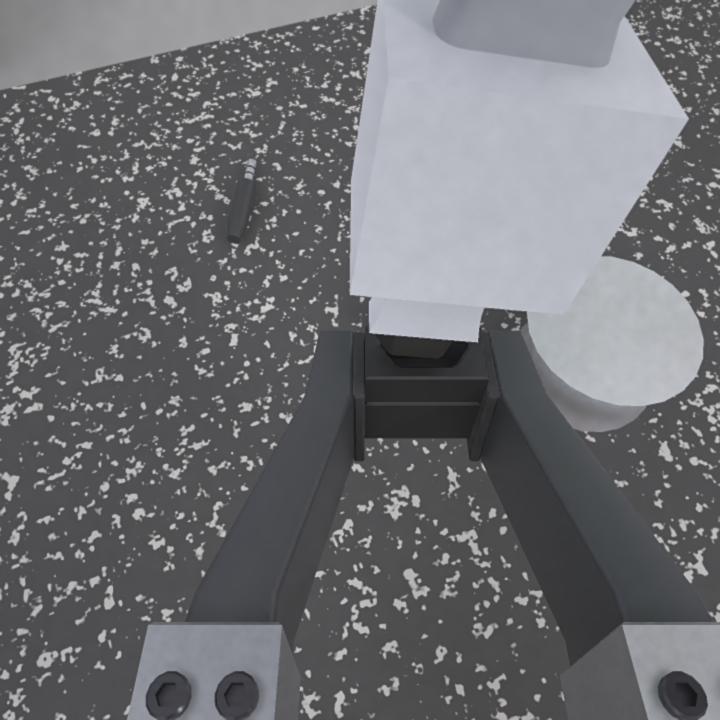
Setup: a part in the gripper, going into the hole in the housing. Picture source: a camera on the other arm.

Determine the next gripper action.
Swing the part's rear end 7° to the left and 3° nearer to the camera, pivoting on its tip. Shift the part 2.1 mm to the right. Then slide it straight in.

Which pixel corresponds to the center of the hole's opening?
(425, 350)

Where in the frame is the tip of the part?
(414, 347)

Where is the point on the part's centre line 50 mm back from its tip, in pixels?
(511, 65)

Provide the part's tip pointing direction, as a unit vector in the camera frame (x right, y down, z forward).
[-0.14, 0.59, 0.79]

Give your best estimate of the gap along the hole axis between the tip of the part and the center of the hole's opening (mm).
1.1 mm

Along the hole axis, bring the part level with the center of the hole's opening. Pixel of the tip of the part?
(413, 350)

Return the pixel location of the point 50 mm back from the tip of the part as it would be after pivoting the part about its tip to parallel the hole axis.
(450, 67)

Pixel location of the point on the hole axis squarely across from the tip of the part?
(425, 347)
